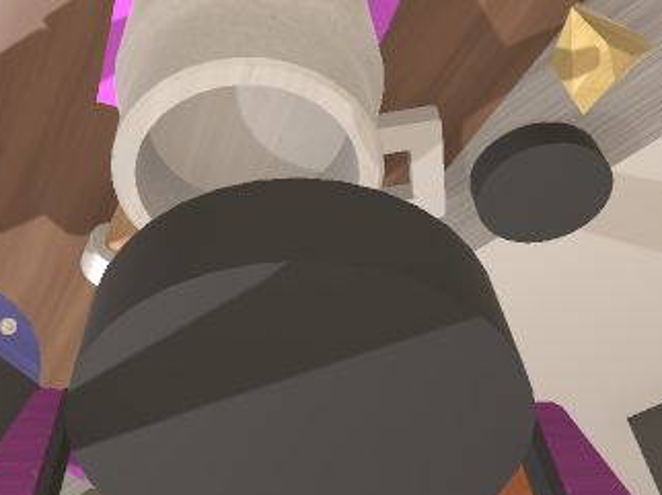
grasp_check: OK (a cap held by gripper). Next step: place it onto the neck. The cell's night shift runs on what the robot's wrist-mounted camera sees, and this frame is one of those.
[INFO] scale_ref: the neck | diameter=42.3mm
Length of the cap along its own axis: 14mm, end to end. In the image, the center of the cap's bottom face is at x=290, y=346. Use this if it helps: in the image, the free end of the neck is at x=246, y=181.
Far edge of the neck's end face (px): x=249, y=273
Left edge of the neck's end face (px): x=117, y=184
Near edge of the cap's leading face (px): x=292, y=176
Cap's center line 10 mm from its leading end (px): x=293, y=412
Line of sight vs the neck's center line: 38°
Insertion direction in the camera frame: [0.04, -0.66, 0.75]
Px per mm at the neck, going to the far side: 5.1
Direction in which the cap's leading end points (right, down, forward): [0.05, -0.58, 0.81]
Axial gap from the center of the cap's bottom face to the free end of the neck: 3.28 cm
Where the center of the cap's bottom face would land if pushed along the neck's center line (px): x=282, y=177

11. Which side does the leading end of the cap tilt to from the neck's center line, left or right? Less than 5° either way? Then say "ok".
ok

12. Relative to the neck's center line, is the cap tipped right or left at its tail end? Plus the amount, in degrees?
0°

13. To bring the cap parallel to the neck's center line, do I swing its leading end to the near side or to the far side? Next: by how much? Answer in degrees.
Near side, 6°
